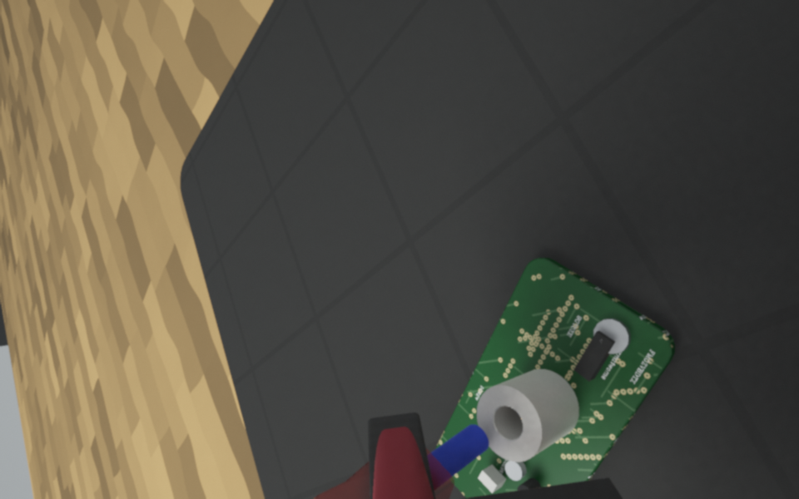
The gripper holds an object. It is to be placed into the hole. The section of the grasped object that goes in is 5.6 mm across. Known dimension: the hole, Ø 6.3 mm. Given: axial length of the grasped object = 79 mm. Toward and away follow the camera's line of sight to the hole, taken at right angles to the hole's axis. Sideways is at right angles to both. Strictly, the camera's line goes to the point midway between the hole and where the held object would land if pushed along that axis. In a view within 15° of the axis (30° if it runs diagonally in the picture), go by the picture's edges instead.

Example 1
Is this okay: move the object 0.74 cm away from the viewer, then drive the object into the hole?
Not yet. That move goes the wrong way. Swing the object's rear end 7.2° toward the top of the picture and 14.1° toward the viewer, pivoting on its tip. Move the object 0.74 cm toward the viewer. Then push it straight in.
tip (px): (478, 436)
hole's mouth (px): (507, 423)
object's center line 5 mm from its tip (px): (461, 449)
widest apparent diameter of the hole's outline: 36 px
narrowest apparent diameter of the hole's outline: 26 px
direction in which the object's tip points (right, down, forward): [0.76, -0.27, 0.59]
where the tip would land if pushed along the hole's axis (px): (481, 435)
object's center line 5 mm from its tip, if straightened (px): (463, 444)
